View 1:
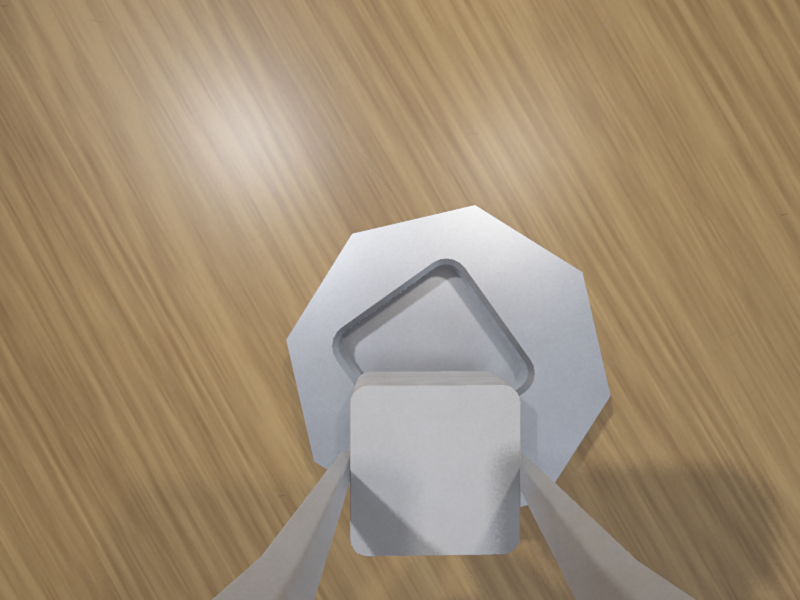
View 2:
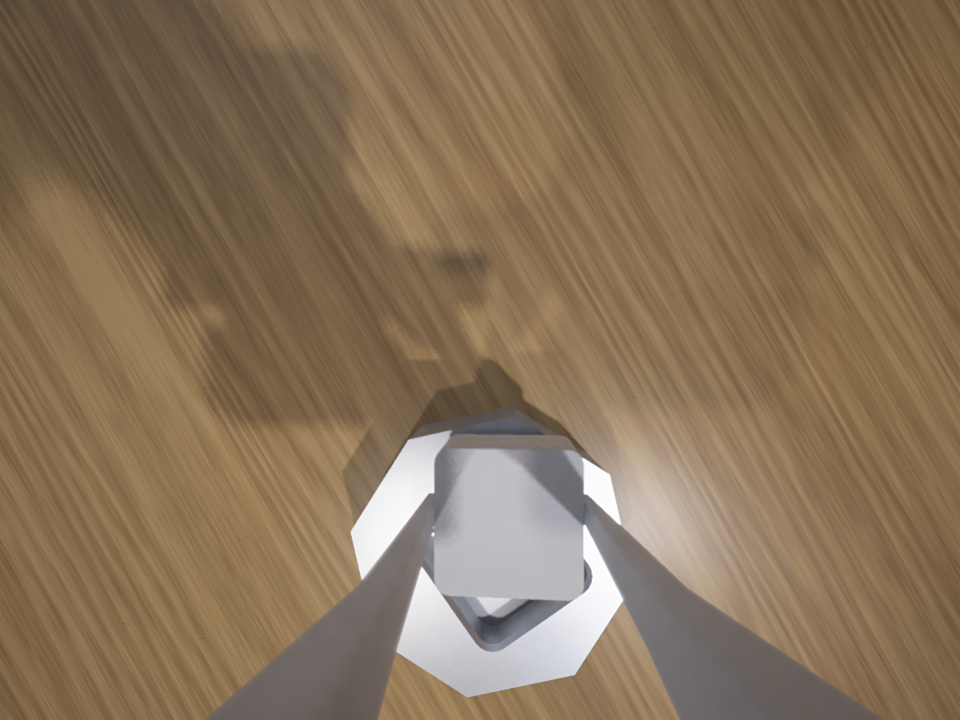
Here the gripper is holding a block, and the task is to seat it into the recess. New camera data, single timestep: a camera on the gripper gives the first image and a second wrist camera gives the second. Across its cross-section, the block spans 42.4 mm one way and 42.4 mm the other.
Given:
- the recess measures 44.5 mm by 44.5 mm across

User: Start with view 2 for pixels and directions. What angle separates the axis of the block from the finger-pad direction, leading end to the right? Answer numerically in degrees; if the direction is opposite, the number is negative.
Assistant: 3
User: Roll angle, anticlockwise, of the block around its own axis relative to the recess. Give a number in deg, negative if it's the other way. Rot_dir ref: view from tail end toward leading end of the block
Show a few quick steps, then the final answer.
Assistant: Across its leading end, its midline runs from [446, 496] to [572, 499]
Matched to the recess, that would run from [457, 532] to [561, 462]
So it's rolled about 35° clockwise
So: -35
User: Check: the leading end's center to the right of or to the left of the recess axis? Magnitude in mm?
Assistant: 3.8 mm right
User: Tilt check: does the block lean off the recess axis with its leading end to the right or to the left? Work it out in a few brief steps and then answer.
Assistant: Leading end at [509, 497]
20 mm back along its center line: [508, 519]
If it were straight, that would be at [511, 519]
The difference has a component of 3.5 px to the left
At about 3.45 px/mm, that's 3.5 / 3.45 = 1.0 mm
Its tail end leans asin(1.0 / 20) = 3° that way, so its leading end points to the right
So: right
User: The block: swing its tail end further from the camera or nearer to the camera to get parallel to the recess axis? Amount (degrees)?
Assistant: 0°
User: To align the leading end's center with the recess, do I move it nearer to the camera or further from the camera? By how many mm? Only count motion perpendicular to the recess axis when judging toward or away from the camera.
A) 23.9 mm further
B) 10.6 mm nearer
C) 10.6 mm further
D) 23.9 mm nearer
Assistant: A
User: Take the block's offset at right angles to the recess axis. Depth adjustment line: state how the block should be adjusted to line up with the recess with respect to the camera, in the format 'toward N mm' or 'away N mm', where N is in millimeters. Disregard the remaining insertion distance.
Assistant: away 23.9 mm
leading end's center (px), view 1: [427, 443]
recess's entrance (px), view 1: [432, 359]
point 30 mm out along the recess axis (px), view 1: [438, 375]
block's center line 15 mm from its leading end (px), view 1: [432, 459]
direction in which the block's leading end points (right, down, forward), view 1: [-0.03, -0.01, 1.00]
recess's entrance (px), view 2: [503, 564]
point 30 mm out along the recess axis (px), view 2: [507, 615]
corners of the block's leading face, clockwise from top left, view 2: [446, 433], [573, 435], [572, 562], [446, 558]
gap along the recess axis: 3.7 mm
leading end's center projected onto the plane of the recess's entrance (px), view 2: [508, 494]
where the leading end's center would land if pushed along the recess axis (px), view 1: [427, 439]
